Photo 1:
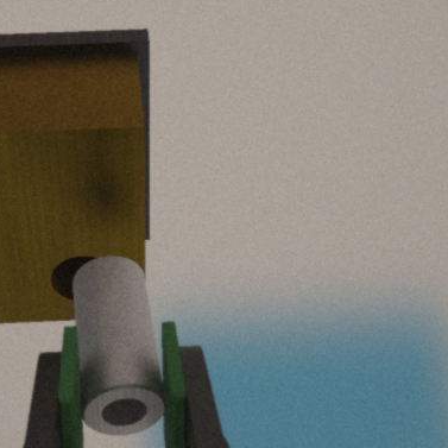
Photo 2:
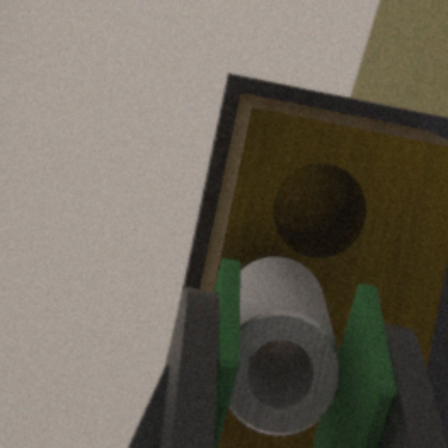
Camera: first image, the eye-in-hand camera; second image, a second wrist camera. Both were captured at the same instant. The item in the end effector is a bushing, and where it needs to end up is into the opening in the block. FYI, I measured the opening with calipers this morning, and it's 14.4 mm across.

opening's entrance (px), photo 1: (83, 279)
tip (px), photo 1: (108, 281)
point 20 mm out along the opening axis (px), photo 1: (83, 356)
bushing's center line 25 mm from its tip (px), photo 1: (122, 394)
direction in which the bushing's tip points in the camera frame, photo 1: [-0.11, -0.57, 0.82]
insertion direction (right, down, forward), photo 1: [-0.04, -0.57, 0.82]
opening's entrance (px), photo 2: (320, 210)
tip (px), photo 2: (274, 307)
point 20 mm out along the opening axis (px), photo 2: (340, 238)
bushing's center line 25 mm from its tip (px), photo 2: (279, 364)
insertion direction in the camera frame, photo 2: [-0.10, 0.04, 0.99]
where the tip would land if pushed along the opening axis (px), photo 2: (267, 284)
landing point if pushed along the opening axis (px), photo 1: (107, 237)
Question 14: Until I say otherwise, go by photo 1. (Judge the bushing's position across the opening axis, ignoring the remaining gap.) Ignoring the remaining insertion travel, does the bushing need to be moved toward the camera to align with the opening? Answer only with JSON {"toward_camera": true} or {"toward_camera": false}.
{"toward_camera": false}
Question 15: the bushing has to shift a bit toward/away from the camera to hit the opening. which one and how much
away, 13 mm
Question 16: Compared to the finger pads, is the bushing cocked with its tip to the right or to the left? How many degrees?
left, 4.1°
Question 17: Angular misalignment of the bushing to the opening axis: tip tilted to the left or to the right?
left
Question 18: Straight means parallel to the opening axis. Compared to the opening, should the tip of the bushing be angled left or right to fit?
Right.
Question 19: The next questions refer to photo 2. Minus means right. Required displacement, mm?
-8 mm
